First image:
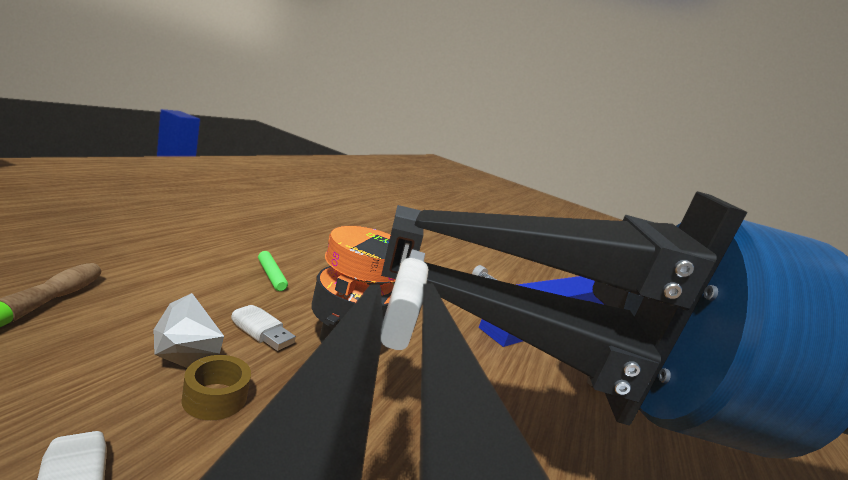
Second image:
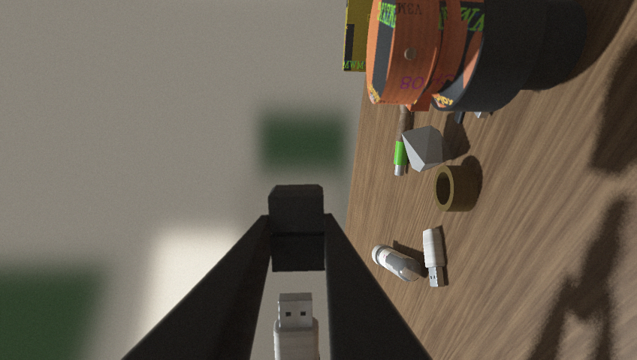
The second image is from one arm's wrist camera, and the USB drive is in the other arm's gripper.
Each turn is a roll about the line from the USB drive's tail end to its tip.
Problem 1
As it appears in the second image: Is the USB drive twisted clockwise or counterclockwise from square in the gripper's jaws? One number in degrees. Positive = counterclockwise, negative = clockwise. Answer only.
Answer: 18
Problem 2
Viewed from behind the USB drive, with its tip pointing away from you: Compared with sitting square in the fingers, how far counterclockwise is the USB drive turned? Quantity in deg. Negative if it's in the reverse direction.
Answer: -18
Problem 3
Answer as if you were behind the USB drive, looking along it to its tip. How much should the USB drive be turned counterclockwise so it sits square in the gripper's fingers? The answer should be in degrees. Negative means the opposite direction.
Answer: 18
